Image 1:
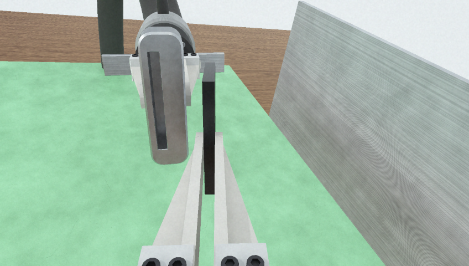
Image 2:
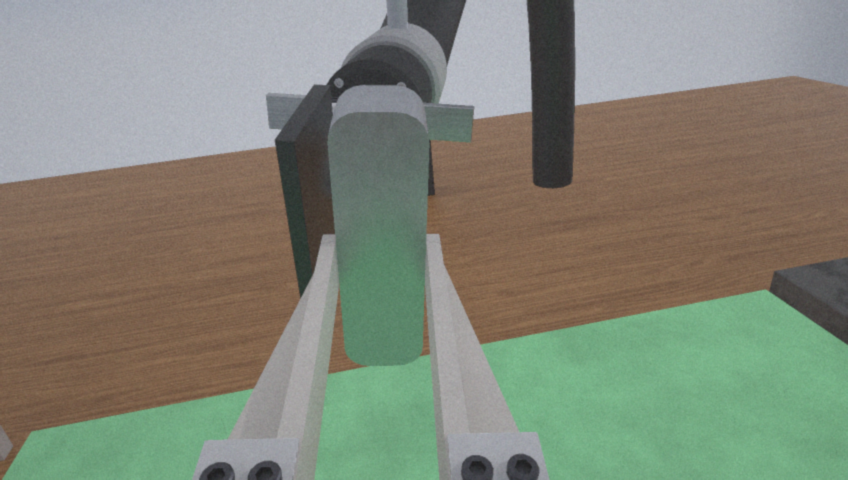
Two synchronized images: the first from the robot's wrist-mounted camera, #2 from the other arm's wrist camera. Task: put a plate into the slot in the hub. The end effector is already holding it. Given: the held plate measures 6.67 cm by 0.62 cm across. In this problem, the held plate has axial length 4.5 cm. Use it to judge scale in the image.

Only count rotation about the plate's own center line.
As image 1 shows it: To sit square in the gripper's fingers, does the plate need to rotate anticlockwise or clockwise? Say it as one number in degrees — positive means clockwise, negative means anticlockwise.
0
